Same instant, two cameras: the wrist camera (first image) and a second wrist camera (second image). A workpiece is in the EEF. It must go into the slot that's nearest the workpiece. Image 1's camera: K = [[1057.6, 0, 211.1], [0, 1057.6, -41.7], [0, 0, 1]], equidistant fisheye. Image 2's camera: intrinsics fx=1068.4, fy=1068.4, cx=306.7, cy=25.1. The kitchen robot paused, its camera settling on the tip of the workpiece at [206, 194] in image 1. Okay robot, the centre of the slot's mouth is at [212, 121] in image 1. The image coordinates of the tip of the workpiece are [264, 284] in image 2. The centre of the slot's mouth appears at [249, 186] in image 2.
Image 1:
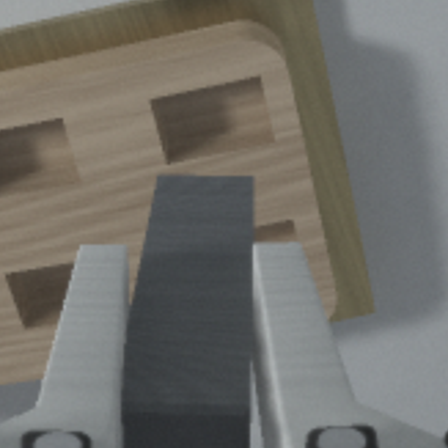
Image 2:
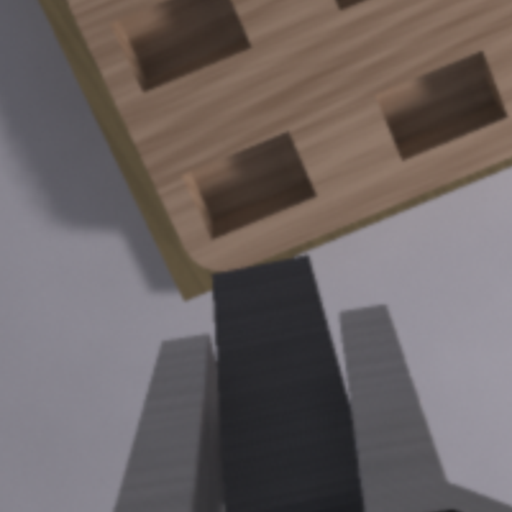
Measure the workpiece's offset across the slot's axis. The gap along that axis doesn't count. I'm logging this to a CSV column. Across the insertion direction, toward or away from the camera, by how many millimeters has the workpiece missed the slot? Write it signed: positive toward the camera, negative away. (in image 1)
2.5

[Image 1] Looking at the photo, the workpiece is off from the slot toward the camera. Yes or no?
Yes

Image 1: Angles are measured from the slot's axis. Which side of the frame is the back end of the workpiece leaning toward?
Left

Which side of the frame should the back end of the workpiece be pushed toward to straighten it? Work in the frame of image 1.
Right

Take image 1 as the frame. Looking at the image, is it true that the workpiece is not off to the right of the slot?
Yes

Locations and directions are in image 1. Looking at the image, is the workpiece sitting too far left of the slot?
Yes

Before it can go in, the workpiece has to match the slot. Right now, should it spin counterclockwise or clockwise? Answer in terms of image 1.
counterclockwise

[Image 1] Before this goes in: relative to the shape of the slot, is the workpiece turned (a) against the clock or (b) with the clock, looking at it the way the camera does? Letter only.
b

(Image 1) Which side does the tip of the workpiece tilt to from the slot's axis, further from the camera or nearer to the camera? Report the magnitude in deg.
nearer, 1°
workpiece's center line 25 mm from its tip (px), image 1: [198, 272]
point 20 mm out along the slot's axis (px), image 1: [213, 162]
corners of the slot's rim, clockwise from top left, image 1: [149, 99], [260, 75], [275, 142], [166, 165]
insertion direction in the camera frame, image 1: [0.00, -0.24, 0.97]
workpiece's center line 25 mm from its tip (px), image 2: [277, 363]
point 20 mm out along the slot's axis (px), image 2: [251, 226]
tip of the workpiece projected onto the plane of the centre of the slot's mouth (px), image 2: [258, 196]
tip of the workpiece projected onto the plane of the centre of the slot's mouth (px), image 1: [206, 109]
